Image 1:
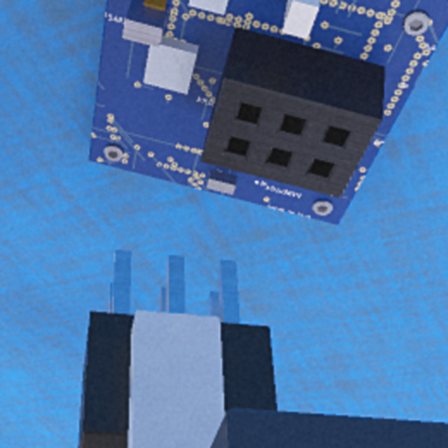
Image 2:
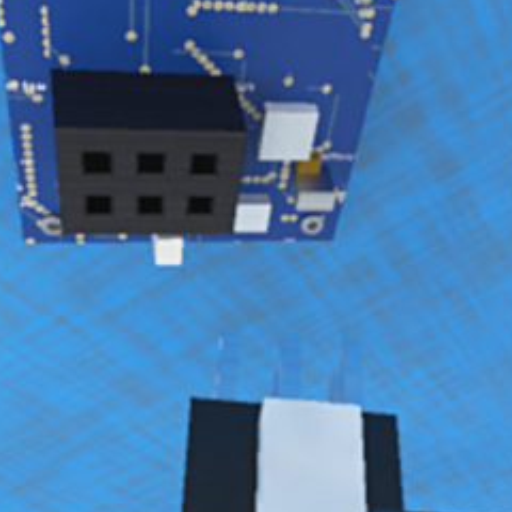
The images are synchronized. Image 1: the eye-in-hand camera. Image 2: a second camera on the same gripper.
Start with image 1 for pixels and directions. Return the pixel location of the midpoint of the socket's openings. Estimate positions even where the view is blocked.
(286, 143)

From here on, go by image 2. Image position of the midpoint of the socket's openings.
(151, 187)

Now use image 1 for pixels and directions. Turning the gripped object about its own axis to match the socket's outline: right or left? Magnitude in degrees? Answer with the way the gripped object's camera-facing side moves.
1° right

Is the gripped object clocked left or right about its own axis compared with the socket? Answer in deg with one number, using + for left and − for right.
1

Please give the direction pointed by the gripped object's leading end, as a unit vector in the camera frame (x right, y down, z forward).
[0.00, -0.84, 0.55]

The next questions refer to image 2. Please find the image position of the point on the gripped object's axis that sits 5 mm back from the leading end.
(286, 387)

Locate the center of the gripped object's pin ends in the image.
(286, 357)

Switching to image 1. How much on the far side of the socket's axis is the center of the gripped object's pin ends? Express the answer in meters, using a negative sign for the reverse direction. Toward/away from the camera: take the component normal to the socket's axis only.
-0.001

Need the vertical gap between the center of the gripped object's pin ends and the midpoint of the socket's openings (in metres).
0.035

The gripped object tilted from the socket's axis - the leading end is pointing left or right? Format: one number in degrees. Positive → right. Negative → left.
-11

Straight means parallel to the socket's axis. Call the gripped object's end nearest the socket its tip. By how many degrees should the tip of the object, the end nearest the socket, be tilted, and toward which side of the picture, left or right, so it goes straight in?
11° to the right

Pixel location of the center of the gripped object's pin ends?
(171, 276)

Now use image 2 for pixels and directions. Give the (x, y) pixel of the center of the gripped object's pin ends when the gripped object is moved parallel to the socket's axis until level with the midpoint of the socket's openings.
(246, 186)

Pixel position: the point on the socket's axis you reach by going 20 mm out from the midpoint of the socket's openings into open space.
(165, 280)

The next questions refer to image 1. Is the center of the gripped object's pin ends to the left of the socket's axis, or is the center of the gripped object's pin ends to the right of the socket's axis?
Left

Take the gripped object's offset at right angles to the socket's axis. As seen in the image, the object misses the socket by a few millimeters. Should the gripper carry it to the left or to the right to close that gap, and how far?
To the right, 15 mm

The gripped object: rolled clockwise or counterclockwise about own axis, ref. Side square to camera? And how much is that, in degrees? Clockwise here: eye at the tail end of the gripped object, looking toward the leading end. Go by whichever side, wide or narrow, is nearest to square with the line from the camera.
9° clockwise

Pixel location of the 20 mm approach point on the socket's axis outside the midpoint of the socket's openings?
(273, 225)

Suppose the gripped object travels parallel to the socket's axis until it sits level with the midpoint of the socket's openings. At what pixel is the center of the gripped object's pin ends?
(206, 124)
